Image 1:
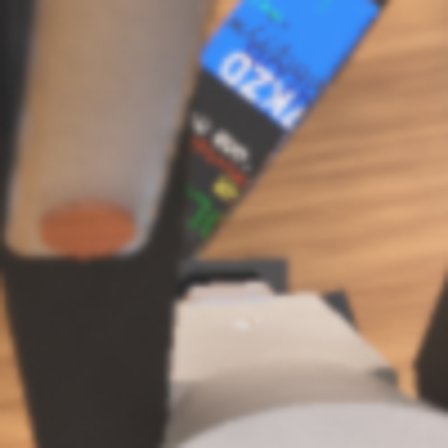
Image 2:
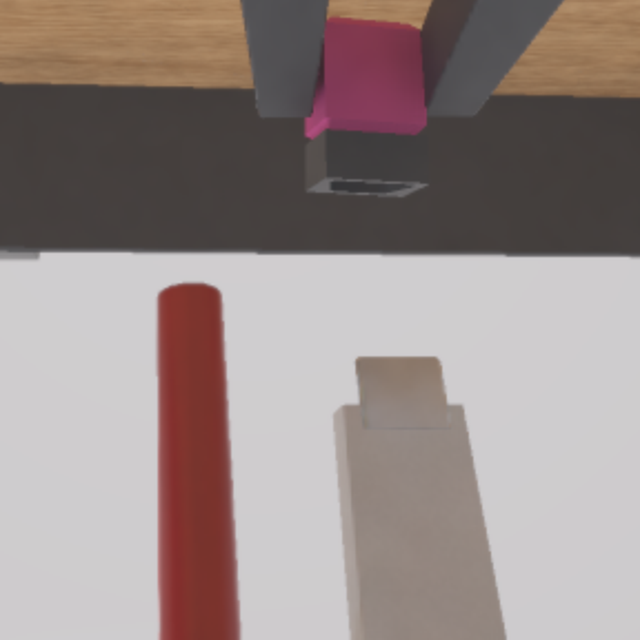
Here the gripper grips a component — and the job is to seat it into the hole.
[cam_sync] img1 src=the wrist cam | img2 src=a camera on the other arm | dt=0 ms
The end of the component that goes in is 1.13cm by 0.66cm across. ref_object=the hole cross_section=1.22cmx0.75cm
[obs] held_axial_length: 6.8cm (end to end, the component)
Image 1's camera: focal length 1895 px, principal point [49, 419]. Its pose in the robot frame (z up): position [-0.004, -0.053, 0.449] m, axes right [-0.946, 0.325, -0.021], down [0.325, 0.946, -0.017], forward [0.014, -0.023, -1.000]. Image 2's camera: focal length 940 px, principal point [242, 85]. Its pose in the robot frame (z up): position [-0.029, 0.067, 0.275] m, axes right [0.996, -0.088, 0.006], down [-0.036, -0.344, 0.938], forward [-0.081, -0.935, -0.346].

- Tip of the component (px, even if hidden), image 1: [229, 318]
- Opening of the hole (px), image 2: [366, 187]
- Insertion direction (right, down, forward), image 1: [0.02, 0.07, 1.00]
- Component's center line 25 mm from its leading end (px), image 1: [255, 365]
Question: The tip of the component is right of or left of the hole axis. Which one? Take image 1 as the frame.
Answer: Left
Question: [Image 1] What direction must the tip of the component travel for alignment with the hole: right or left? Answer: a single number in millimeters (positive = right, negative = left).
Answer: 1
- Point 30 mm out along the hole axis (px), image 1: [245, 262]
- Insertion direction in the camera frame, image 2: [0.01, -0.95, 0.30]
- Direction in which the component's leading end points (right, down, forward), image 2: [-0.05, -0.84, 0.55]
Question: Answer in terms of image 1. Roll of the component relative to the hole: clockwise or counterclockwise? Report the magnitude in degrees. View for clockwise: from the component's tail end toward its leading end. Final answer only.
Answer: 2 degrees counterclockwise
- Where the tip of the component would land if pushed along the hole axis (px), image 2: [385, 182]
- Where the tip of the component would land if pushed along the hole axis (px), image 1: [211, 345]
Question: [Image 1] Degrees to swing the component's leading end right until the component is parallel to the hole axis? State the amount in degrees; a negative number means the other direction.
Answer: 1
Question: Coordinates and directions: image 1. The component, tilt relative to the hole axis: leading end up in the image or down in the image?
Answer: Up
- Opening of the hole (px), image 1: [221, 305]
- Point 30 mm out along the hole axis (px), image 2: [372, 413]
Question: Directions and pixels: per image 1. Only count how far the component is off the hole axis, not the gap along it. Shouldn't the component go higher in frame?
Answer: Yes
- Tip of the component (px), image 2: [391, 363]
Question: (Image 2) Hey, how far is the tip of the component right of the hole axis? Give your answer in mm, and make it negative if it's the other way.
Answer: 3
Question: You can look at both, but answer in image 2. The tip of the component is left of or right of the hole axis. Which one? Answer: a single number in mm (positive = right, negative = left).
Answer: 3
